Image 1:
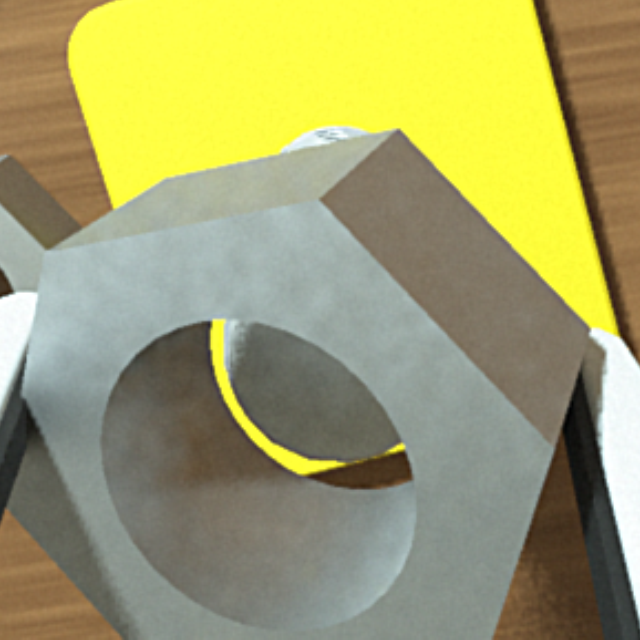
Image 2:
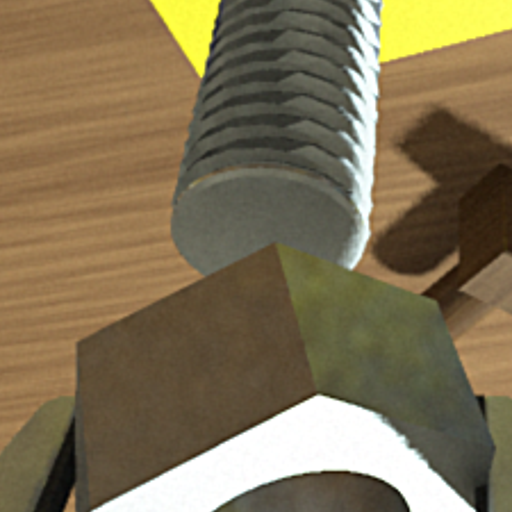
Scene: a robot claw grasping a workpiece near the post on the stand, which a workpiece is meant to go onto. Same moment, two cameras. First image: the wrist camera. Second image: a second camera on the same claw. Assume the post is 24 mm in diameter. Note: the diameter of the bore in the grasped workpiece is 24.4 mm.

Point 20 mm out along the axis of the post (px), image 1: [336, 442]

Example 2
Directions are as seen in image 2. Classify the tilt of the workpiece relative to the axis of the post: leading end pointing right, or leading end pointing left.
Left
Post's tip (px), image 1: [337, 358]
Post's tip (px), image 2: [267, 238]
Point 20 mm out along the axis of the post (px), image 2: [245, 387]
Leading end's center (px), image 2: [256, 390]
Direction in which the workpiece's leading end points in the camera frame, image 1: [0.34, -0.22, 0.91]
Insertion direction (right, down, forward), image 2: [0.00, -0.63, 0.78]
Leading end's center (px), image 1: [339, 361]

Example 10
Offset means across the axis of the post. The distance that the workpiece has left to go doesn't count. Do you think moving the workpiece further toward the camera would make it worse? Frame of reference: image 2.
No

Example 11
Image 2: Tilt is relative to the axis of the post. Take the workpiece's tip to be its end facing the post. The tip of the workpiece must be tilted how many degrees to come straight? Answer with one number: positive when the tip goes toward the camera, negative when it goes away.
+9°
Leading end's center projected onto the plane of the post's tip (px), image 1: [339, 302]
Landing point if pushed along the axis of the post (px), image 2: [272, 270]
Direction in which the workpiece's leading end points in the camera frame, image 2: [-0.30, -0.52, 0.80]
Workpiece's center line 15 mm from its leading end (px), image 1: [278, 443]

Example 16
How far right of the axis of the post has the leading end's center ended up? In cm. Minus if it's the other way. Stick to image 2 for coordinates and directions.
0.1

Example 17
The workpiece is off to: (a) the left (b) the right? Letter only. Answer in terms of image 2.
b
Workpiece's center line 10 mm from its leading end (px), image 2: [273, 465]
